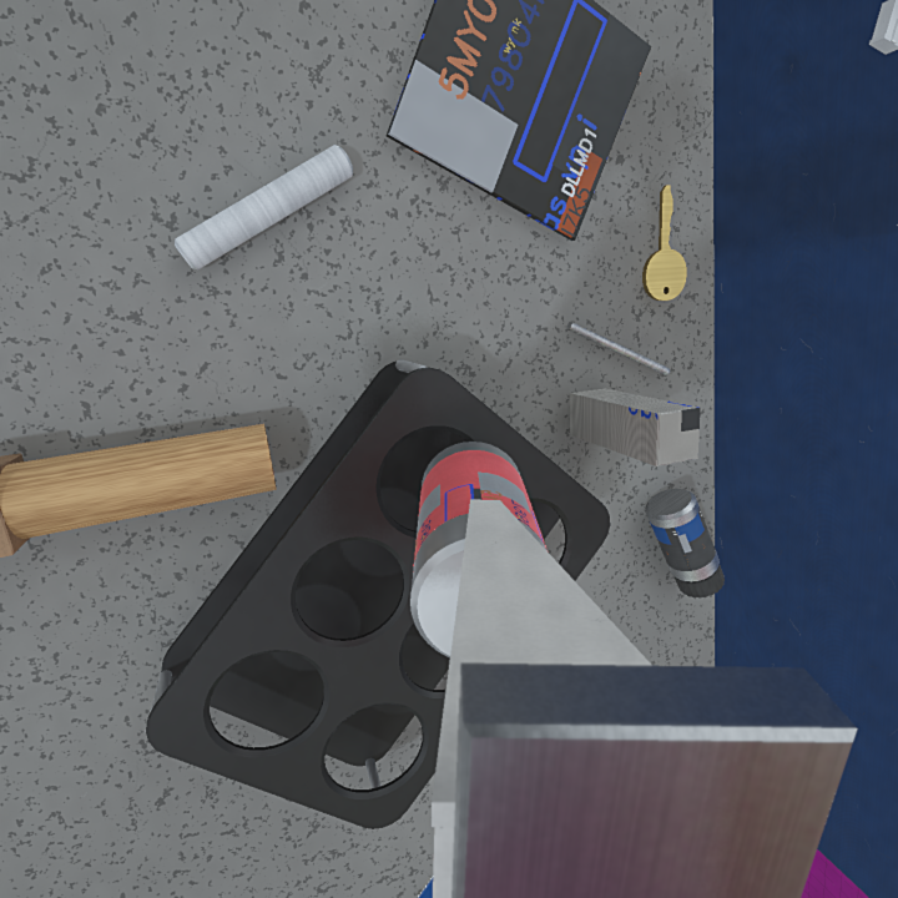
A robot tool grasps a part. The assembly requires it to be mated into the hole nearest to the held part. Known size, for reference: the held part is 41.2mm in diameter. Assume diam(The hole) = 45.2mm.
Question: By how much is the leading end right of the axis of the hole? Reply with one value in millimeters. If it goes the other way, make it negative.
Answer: 13.9
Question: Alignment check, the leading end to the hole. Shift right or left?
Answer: left
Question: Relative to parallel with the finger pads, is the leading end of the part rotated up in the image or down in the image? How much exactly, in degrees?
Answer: 0.0 deg
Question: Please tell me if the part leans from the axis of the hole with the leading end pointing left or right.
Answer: right
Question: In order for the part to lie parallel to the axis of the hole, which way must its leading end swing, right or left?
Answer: left
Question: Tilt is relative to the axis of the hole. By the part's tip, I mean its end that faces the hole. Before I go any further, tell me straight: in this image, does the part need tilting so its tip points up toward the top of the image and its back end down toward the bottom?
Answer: No
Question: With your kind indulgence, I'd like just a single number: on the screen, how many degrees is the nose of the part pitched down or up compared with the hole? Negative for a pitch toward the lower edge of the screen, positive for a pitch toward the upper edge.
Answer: +5.6°
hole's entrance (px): (434, 483)
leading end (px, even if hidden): (471, 487)
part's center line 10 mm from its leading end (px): (472, 497)
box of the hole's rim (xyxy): [381, 430, 484, 534]
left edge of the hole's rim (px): (381, 489)
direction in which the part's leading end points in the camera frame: [-0.01, -0.32, 0.95]
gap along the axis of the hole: 7.0 mm
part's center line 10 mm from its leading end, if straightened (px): (480, 494)
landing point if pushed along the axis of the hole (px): (465, 482)
